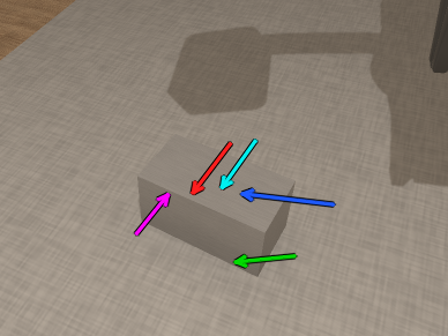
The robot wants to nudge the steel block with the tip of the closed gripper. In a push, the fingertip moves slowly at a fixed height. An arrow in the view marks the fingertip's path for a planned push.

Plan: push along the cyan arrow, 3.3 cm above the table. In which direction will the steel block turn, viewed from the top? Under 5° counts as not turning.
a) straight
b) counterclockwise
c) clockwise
a
